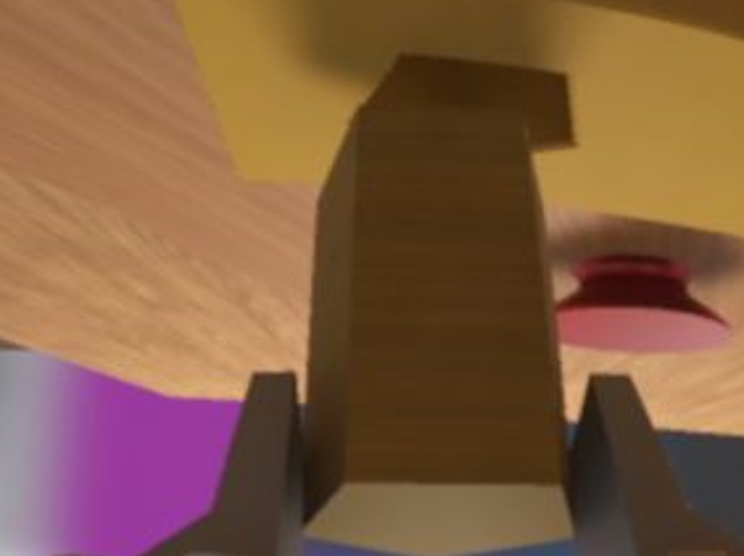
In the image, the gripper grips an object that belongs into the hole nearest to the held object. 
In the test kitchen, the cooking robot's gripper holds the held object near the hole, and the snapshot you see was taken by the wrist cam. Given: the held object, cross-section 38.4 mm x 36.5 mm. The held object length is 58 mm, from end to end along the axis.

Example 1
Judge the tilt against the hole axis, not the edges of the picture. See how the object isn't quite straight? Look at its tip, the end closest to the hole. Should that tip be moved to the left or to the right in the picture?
Right
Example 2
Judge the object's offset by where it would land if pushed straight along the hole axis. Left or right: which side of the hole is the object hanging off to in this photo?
left
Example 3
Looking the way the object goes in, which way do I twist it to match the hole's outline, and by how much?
Clockwise, 2.5°
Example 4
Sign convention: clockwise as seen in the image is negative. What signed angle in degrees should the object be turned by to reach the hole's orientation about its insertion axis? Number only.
-2.5
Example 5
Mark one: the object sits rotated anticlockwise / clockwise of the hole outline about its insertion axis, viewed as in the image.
anticlockwise
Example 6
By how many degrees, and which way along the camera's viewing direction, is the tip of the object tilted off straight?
18.2° away from the camera
